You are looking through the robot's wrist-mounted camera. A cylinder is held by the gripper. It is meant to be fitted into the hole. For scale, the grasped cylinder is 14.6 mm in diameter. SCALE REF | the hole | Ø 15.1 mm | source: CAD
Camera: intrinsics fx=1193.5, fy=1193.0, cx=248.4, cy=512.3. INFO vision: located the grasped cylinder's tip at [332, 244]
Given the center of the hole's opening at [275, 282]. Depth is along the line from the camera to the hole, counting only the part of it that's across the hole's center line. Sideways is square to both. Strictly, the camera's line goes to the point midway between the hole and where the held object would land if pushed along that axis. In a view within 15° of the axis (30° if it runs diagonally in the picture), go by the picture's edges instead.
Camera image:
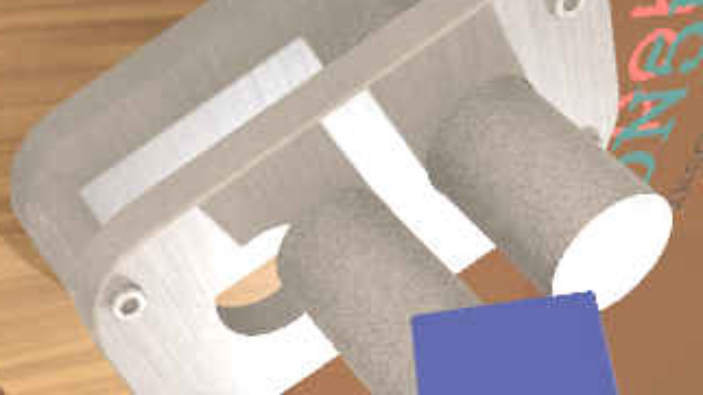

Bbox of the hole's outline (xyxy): [215, 224, 333, 335]
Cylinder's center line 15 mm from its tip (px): [404, 324]
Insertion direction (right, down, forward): [-0.46, -0.69, 0.56]
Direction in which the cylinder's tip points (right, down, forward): [-0.47, -0.69, 0.55]
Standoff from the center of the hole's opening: 0.2 mm
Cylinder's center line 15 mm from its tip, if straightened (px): [402, 324]
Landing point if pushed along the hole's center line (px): [331, 243]
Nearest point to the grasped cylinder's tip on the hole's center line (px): [276, 283]
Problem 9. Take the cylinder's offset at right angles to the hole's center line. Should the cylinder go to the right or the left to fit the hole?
It should go to the left.
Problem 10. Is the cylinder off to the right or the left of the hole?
It's off to the right.
